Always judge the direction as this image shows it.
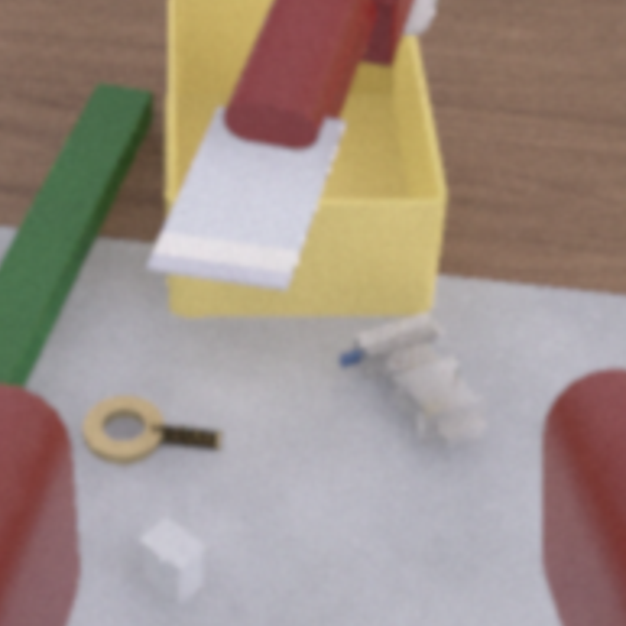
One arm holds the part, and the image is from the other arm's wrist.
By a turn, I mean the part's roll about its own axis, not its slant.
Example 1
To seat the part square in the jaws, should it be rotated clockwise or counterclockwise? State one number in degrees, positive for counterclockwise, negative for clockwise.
-4.3
